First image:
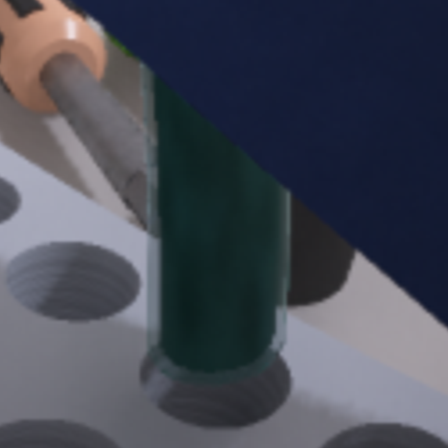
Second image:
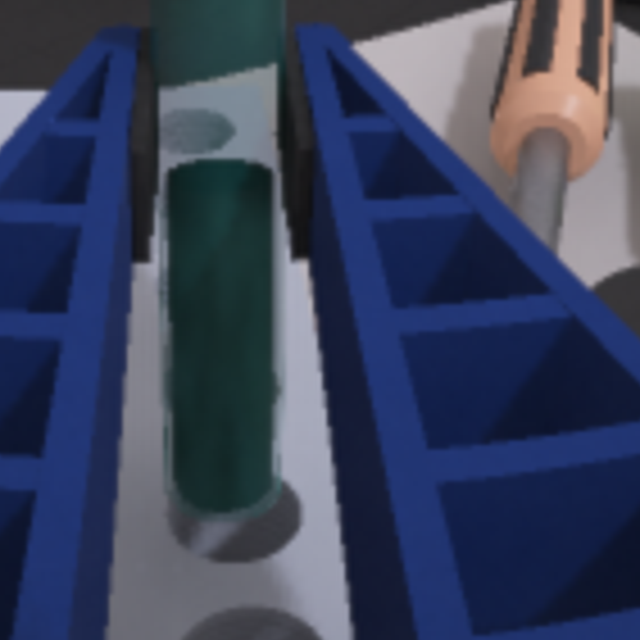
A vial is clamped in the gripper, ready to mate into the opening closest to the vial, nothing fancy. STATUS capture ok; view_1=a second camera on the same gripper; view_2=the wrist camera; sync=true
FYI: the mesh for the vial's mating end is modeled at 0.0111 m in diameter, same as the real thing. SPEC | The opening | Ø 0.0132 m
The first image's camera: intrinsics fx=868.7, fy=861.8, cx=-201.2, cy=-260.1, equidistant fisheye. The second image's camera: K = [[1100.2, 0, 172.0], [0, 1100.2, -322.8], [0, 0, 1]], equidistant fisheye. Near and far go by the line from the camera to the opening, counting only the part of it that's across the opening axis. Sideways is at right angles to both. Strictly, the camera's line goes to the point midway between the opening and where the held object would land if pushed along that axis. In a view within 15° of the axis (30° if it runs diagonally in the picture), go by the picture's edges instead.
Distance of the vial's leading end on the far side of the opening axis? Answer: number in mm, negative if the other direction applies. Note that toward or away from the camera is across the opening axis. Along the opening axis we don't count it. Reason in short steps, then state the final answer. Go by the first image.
The first image: tip at (216, 353), opening at (216, 375)
The second image: tip at (223, 493), opening at (234, 512)
Let g be the gap along the axis, d the offset away from the first image's camera, and s the offset to the right in the first image
s ≈ -0.6 mm
In the first image it looks 1.8 mm out along the axis: 0.75 g + 0.67 d = 1.8
In the second image it looks -1.1 mm across the axis (right is positive): 0.82 d + 0.57 s = -1.1
Solving: g = 3.2 mm, d = -0.9 mm
Answer: -0.9
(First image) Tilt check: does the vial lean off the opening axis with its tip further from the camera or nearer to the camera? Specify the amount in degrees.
Nearer, 8 deg
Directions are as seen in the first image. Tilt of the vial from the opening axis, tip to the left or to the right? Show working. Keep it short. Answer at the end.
Tip at (216, 353)
10 mm back along its center line: (219, 248)
If it were straight, that would be at (246, 258)
The difference has a component of 29.3 px to the left
At about 12.57 px/mm, that's 29.3 / 12.57 = 2.3 mm
Its top leans asin(2.3 / 10) = 13° that way, so its tip points to the right
Answer: Right
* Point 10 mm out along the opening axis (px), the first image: (245, 286)
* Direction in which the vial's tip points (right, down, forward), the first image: [0.10, 0.98, -0.20]
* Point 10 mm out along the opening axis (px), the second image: (236, 451)
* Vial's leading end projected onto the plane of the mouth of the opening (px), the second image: (222, 512)
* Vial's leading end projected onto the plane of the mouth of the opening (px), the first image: (206, 381)
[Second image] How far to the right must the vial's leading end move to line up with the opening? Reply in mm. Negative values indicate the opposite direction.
1.1
